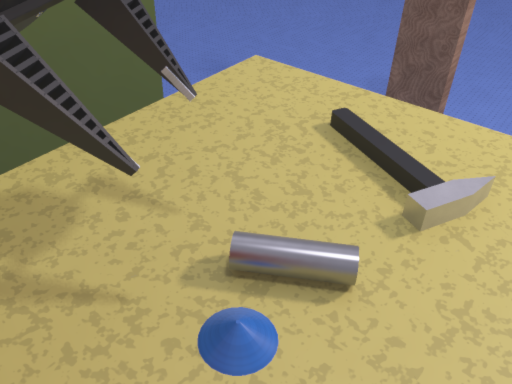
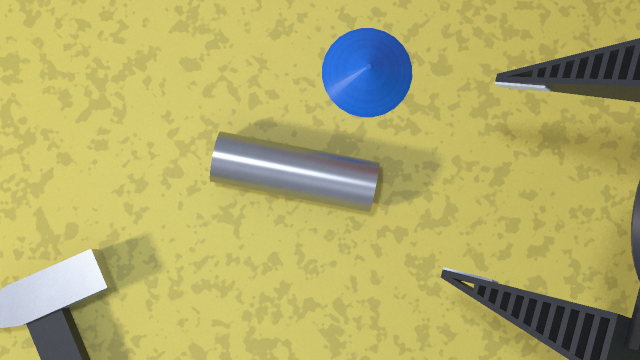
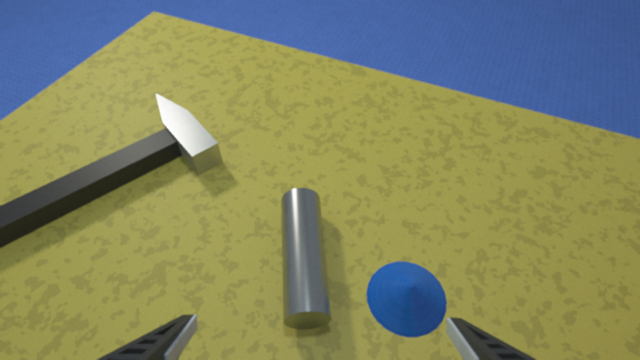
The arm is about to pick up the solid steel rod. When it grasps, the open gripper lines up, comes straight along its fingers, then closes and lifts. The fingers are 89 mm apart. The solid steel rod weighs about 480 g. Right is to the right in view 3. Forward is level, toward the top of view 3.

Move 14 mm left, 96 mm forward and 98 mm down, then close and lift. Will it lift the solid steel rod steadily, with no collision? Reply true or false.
true

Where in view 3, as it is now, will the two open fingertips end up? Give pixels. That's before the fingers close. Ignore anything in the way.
(236, 236) and (365, 238)

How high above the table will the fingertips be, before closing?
18 mm
